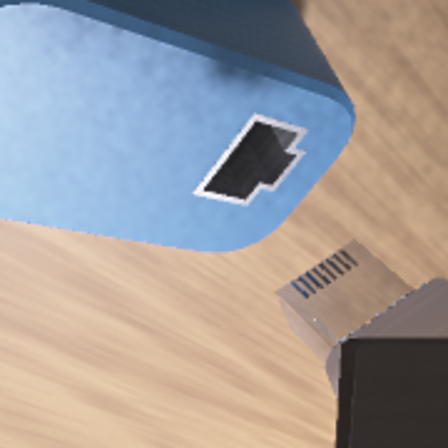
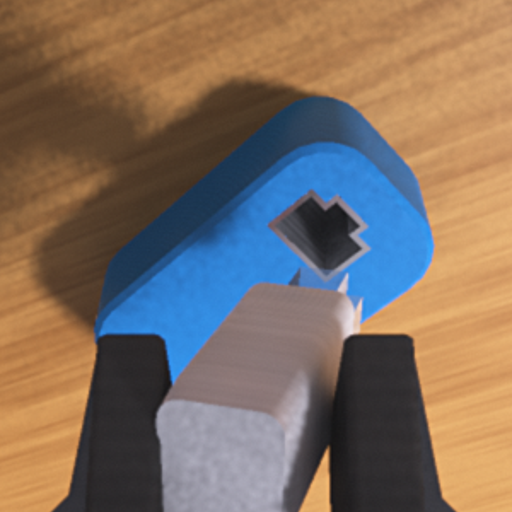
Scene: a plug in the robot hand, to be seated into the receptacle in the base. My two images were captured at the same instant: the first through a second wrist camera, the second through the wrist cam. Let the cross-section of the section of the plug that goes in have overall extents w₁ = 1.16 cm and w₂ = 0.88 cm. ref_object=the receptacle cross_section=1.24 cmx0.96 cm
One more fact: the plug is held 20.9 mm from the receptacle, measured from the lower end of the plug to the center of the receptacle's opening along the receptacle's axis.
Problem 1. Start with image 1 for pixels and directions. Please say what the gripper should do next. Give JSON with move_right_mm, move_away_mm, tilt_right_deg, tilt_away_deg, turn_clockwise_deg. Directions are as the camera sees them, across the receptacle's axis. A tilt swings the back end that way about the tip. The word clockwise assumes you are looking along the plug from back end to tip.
{"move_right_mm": -0.7, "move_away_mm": 0.5, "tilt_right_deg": -14, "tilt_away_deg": 14, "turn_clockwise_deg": -42}
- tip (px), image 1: [321, 283]
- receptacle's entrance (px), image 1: [250, 161]
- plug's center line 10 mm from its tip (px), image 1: [369, 327]
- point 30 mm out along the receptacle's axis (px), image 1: [348, 348]
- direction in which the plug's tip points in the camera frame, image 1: [-0.59, -0.57, 0.57]
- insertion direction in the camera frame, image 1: [-0.44, -0.81, 0.38]
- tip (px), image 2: [322, 308]
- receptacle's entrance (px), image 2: [318, 237]
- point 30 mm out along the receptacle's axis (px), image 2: [329, 350]
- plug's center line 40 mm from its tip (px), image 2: [243, 438]
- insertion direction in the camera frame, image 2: [0.05, -0.62, 0.78]
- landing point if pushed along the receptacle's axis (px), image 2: [315, 233]
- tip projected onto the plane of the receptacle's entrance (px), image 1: [254, 156]
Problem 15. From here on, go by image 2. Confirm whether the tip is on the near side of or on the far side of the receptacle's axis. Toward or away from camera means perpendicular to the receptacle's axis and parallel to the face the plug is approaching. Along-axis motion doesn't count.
near side
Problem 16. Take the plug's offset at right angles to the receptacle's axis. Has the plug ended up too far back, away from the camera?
No
